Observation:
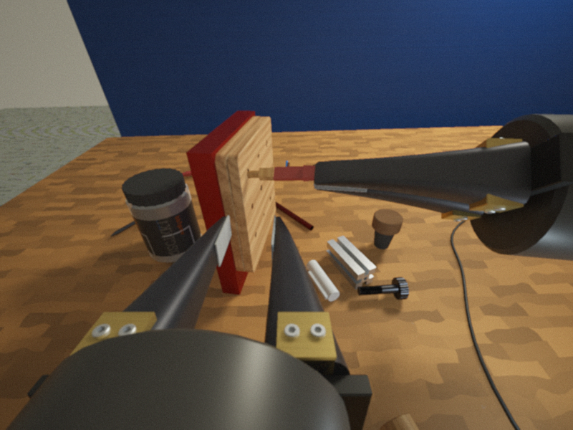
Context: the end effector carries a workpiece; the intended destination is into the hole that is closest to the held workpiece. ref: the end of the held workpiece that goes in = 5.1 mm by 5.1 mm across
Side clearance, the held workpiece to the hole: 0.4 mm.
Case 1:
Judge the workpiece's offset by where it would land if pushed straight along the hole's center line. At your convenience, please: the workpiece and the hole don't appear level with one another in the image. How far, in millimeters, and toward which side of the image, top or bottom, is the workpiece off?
Toward the bottom, 1 mm

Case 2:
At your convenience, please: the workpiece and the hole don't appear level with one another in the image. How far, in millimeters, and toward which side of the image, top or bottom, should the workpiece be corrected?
Toward the top, 1 mm

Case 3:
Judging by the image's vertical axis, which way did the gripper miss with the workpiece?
Down

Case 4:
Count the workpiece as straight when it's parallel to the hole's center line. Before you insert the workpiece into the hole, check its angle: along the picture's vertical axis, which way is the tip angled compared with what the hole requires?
Down
